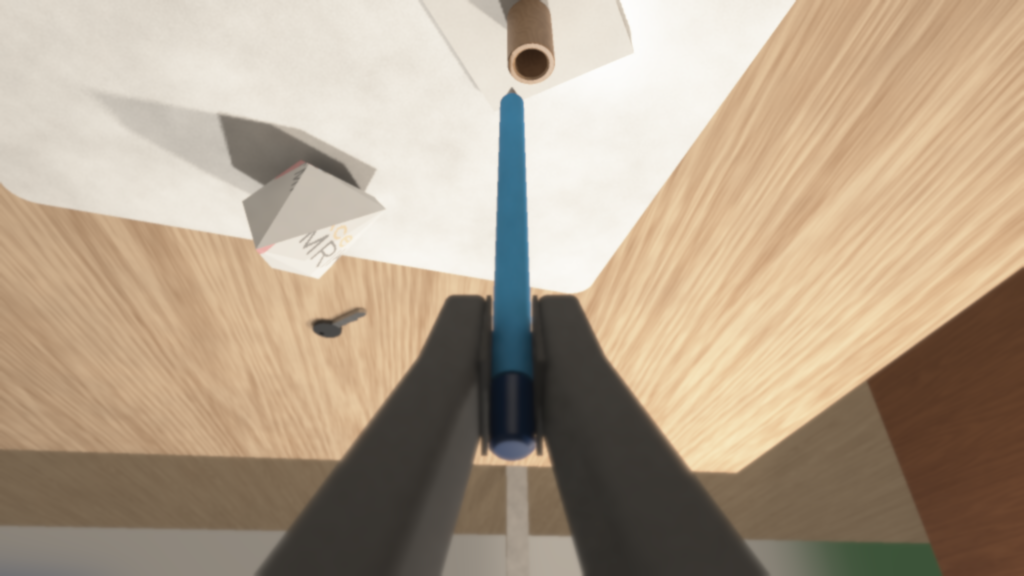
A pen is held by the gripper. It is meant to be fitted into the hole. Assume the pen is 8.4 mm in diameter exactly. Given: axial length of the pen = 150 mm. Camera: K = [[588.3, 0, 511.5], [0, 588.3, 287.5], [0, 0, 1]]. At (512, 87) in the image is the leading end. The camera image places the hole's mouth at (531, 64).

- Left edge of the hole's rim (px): (514, 65)
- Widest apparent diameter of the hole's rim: 33 px
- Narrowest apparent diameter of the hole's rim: 29 px
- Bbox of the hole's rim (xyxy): [514, 49, 547, 78]
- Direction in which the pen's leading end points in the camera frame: [0.00, -0.68, 0.73]
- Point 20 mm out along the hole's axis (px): (532, 99)
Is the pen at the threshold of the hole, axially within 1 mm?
No
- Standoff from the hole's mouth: 4 mm
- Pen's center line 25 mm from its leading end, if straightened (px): (512, 133)
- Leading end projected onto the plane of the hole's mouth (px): (511, 80)
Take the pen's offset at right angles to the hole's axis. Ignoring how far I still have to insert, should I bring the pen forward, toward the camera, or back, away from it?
I should bring it forward.
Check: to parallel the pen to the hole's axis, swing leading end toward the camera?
Yes
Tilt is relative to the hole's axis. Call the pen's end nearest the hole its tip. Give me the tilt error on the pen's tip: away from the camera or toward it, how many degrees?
Away from the camera, 12°
